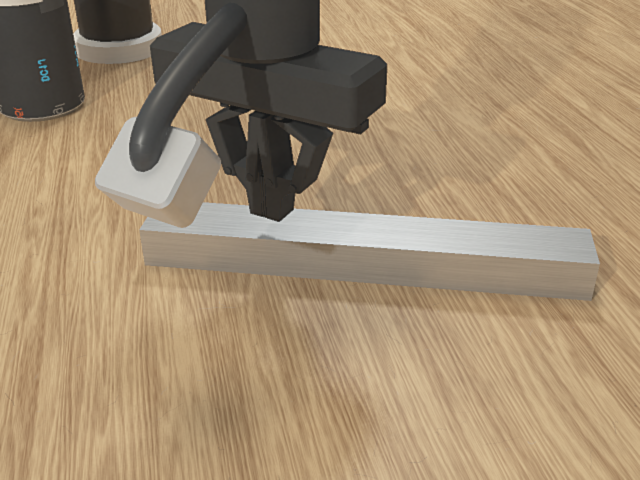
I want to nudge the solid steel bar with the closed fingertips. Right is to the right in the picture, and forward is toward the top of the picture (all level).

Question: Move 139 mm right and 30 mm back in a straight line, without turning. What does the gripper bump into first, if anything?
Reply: Nothing
